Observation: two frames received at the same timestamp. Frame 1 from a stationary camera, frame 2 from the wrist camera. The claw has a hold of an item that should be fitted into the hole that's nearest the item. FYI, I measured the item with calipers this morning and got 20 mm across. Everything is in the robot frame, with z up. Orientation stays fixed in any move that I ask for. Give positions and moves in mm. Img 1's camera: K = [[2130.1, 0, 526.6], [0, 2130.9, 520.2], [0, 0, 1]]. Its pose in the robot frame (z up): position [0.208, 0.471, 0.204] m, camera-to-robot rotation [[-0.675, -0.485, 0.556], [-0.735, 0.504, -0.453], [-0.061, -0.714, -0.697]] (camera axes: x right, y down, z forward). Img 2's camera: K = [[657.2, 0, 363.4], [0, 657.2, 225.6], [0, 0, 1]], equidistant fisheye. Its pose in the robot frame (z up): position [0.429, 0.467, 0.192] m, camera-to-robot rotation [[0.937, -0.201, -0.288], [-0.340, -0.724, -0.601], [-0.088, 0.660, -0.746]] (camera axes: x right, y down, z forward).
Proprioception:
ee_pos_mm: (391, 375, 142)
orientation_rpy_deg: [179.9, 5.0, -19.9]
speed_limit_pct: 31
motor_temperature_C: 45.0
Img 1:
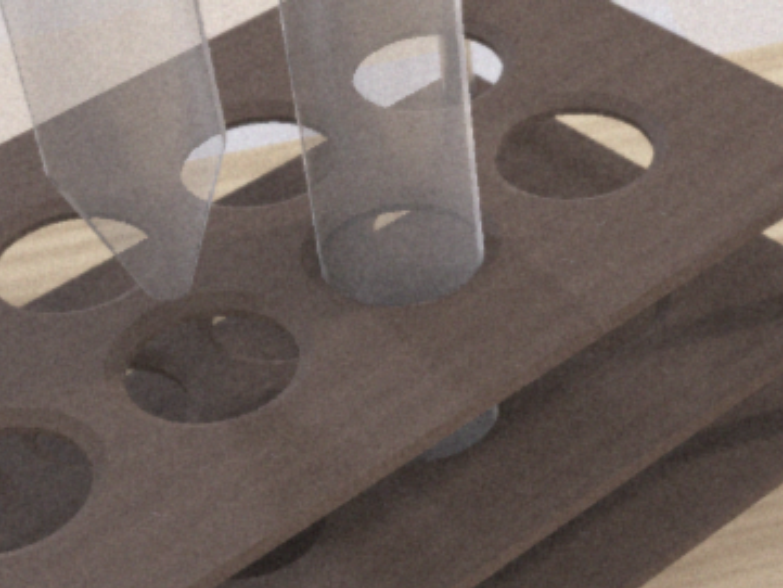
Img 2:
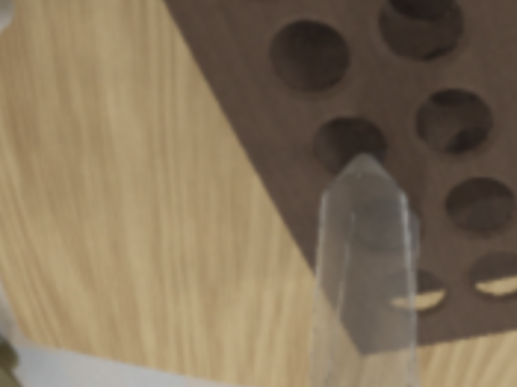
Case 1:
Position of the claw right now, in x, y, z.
(391, 375, 142)
